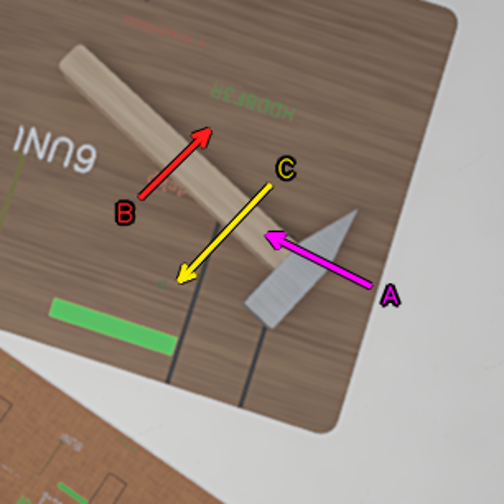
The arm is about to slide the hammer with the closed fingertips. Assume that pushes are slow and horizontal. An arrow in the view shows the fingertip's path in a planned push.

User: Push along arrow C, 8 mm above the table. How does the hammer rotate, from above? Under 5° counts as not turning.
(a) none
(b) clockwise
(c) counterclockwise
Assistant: c
